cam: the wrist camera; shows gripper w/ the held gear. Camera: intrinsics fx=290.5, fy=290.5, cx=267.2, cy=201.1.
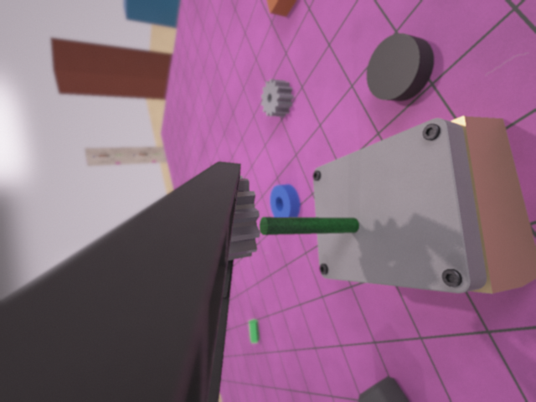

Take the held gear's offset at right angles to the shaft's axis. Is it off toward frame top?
Yes
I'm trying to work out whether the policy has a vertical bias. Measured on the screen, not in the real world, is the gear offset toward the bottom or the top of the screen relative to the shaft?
Top
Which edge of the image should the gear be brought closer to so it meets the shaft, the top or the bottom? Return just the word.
bottom
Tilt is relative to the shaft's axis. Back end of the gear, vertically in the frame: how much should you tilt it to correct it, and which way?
6.8°, up
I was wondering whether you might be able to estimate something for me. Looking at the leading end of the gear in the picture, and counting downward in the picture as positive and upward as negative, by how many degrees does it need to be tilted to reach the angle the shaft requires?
+6.8°
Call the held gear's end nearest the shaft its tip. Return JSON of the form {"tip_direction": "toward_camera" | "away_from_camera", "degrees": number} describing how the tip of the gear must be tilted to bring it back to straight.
{"tip_direction": "away_from_camera", "degrees": 5.3}
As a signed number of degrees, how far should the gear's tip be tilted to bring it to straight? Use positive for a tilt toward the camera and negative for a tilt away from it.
-5.3°
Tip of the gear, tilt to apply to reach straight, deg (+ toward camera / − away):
-5.3°
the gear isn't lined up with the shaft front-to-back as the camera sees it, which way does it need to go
back, away from the camera
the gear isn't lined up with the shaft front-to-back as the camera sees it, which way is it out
forward, toward the camera
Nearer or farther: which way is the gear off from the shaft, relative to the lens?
Nearer
